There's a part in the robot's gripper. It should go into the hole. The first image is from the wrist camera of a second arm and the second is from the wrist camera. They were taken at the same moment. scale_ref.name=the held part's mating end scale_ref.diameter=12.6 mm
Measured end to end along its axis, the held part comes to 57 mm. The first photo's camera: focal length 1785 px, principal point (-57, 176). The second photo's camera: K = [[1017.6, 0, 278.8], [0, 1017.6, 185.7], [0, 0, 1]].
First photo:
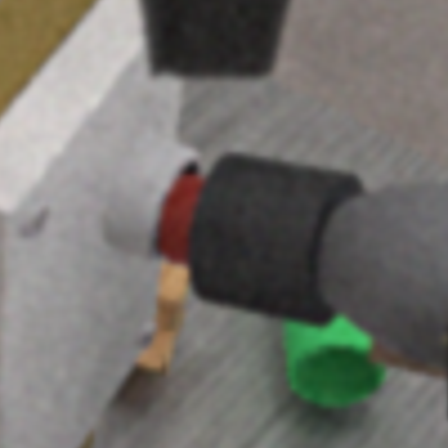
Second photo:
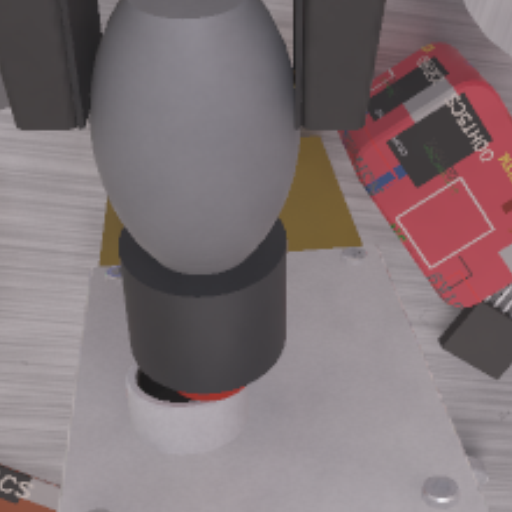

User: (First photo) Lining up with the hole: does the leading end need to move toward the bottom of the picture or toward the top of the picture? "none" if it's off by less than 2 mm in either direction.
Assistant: none

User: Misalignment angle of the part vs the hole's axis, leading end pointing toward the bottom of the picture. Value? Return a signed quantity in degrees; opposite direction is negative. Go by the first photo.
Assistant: 8.8

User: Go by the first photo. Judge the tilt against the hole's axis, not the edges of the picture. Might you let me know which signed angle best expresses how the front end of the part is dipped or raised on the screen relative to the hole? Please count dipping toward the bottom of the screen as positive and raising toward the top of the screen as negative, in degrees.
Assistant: +8.8°

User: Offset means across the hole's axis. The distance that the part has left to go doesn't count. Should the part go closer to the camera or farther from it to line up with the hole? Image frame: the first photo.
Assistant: Farther

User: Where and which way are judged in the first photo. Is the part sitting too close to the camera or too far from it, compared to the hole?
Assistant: Too close

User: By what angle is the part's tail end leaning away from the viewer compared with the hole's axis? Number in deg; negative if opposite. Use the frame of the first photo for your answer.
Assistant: -10.0

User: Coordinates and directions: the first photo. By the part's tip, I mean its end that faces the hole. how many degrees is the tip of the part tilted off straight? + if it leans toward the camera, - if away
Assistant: -10.0°
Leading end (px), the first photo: (177, 217)
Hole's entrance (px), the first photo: (177, 207)
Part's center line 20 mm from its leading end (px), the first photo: (313, 246)
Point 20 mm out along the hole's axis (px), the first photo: (310, 259)
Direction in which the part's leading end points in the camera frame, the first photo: [-0.84, -0.17, 0.52]
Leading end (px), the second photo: (210, 368)
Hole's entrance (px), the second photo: (186, 372)
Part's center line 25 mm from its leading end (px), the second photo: (202, 228)
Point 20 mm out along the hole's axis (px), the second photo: (175, 245)
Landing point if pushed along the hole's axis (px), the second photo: (211, 376)
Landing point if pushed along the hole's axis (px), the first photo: (167, 214)
